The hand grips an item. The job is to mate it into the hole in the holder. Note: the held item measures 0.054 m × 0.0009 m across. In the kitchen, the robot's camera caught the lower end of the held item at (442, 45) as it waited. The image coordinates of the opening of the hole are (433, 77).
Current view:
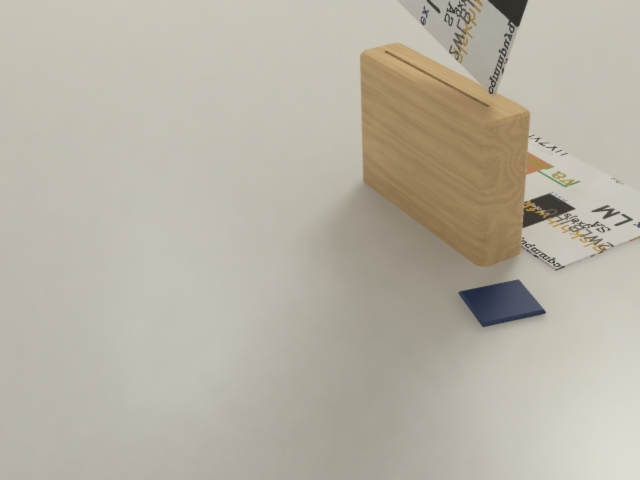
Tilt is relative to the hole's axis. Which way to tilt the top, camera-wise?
Away from the camera.

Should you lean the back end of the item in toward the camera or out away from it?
away

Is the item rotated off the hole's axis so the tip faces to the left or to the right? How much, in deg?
13° left

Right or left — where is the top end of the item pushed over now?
It is pushed over to the right.

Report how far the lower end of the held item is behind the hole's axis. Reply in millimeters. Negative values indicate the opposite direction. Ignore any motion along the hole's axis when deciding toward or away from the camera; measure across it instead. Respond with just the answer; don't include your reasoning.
2

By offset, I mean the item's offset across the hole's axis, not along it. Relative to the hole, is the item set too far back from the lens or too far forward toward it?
Too far back from the lens, 2 mm.

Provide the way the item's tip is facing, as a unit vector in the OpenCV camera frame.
[-0.16, 0.71, 0.68]

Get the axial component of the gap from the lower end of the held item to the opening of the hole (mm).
9

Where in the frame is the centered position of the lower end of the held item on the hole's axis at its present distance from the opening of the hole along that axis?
(434, 48)

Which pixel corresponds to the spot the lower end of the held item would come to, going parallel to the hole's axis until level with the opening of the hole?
(442, 74)

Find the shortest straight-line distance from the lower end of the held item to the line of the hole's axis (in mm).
4
